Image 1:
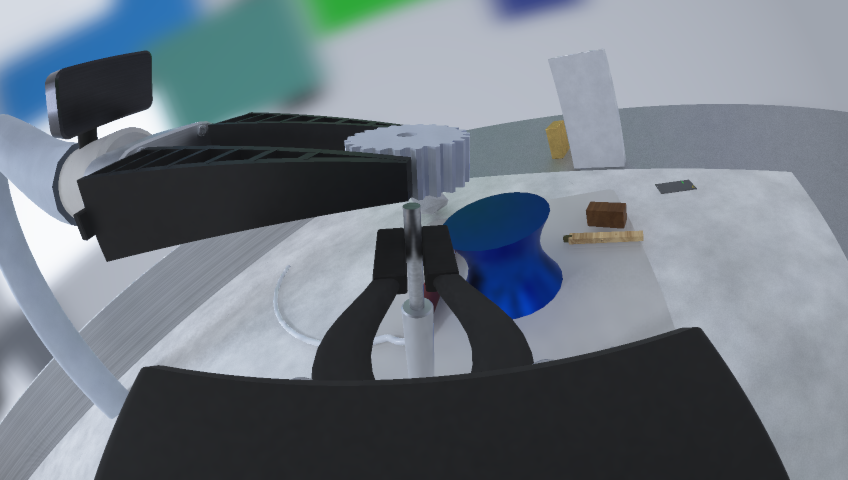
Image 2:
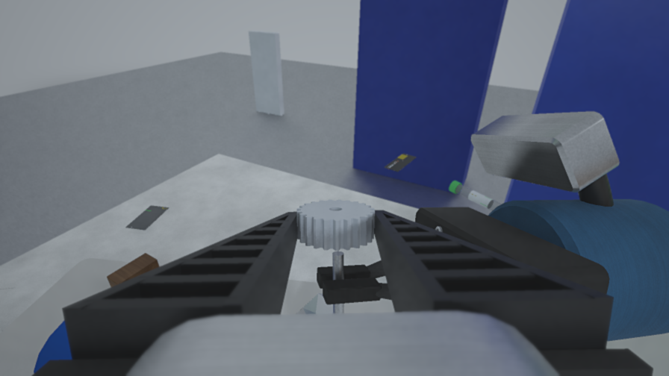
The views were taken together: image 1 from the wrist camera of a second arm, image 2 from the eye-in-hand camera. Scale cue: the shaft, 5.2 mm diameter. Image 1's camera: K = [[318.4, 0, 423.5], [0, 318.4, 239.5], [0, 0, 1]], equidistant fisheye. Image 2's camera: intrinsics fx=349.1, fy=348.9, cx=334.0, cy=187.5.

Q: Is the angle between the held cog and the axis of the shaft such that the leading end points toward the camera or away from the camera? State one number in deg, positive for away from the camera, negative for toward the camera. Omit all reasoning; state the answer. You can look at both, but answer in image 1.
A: 1
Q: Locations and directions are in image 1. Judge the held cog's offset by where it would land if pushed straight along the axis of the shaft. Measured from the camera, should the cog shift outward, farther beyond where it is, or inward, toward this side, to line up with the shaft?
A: Inward
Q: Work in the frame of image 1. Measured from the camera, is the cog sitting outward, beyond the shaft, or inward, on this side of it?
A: Outward
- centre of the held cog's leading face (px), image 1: [409, 177]
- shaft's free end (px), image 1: [411, 205]
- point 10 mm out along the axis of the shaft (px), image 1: [409, 173]
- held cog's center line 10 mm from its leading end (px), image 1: [407, 143]
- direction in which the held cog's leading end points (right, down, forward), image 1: [0.04, 0.86, 0.51]
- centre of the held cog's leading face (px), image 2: [335, 236]
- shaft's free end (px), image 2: [338, 253]
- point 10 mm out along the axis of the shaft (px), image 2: [338, 232]
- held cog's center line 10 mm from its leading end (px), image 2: [335, 214]
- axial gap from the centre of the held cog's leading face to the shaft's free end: 8 mm
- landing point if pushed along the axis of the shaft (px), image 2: [335, 253]
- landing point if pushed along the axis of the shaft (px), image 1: [410, 204]
